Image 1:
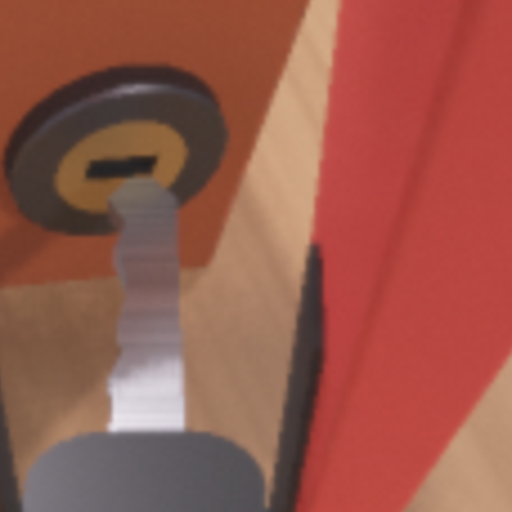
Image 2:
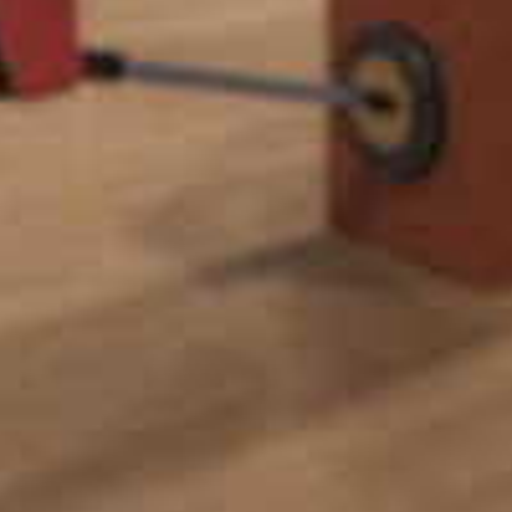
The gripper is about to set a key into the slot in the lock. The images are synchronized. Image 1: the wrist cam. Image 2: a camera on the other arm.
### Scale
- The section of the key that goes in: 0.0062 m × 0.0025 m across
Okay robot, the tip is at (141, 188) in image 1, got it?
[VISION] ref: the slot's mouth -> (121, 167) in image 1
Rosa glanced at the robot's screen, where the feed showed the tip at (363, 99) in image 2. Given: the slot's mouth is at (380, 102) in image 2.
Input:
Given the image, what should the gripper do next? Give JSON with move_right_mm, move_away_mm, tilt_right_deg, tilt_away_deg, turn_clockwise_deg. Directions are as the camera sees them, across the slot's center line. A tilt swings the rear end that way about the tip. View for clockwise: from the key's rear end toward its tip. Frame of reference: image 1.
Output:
{"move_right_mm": -1.1, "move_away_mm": 0.7, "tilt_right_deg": 11, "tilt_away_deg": 18, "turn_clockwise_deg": 11}
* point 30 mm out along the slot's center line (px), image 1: (214, 442)
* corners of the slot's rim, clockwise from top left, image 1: (88, 159), (159, 153), (152, 175), (83, 180)
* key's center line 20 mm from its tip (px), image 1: (143, 339)
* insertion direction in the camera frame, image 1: [-0.27, -0.89, 0.38]
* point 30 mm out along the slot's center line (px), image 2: (182, 139)
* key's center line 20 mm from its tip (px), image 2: (215, 81)
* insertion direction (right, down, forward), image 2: [0.81, -0.06, 0.58]
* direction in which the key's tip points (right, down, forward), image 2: [0.94, 0.16, 0.32]
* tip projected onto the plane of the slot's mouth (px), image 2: (384, 95)
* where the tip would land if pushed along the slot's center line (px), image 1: (131, 158)
